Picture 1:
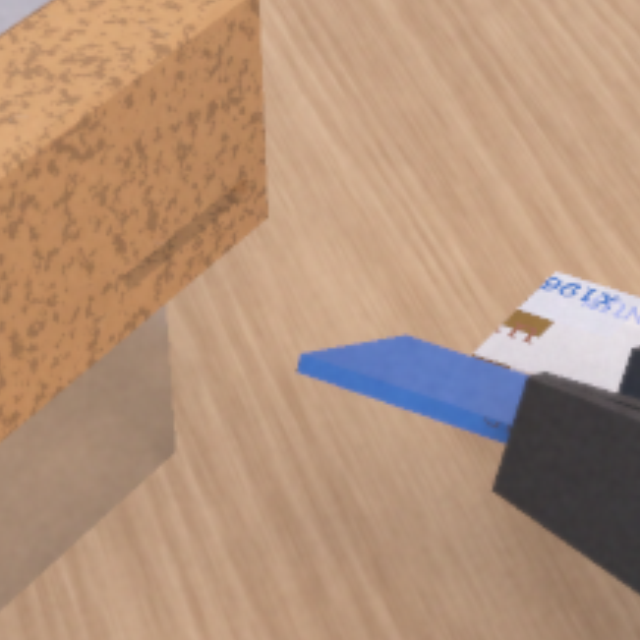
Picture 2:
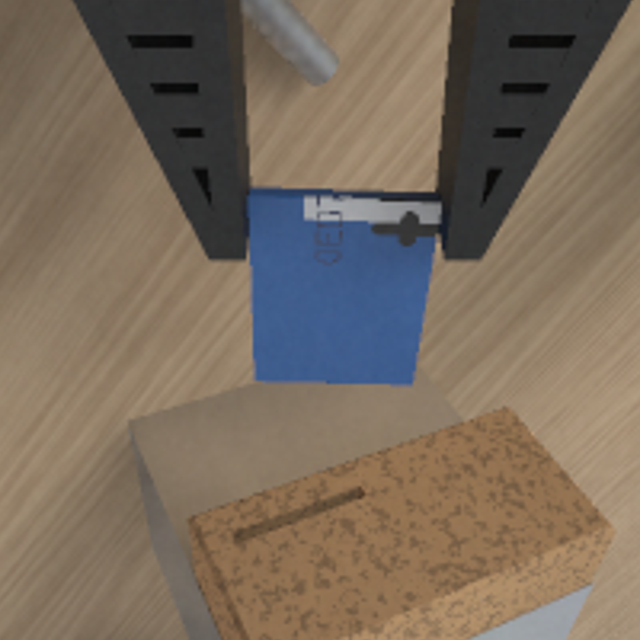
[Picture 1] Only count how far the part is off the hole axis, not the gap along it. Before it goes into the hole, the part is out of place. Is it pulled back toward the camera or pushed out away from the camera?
Pulled back

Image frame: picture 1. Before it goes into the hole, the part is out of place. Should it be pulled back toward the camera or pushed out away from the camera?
Pushed out

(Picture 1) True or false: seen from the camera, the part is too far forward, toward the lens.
True

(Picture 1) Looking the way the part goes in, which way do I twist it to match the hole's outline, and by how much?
Counterclockwise, 26°

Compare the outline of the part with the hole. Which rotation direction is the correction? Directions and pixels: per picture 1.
Counterclockwise

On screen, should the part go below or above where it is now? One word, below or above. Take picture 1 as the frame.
above
